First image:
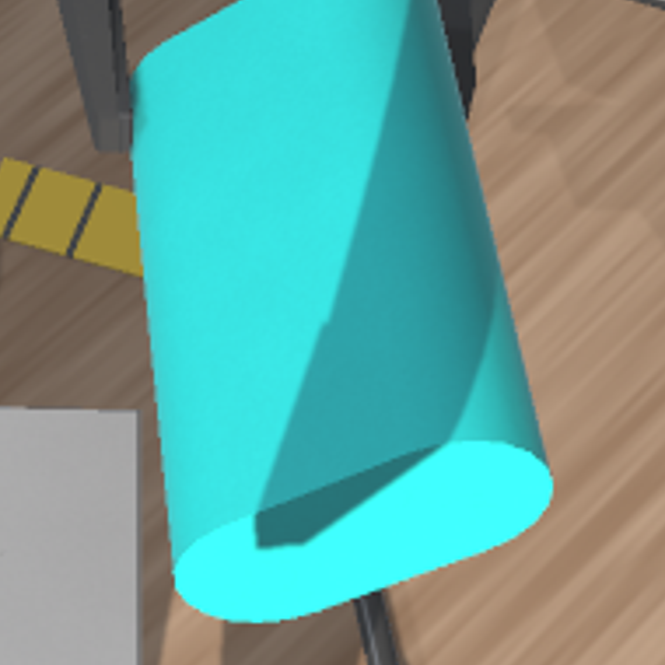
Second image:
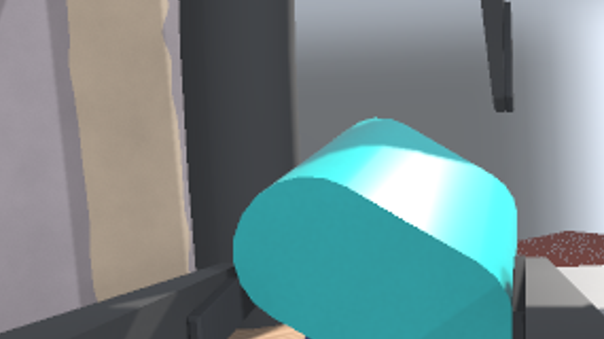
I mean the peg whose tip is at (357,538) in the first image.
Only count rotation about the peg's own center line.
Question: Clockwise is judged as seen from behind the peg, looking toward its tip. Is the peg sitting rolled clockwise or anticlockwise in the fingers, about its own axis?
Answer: clockwise
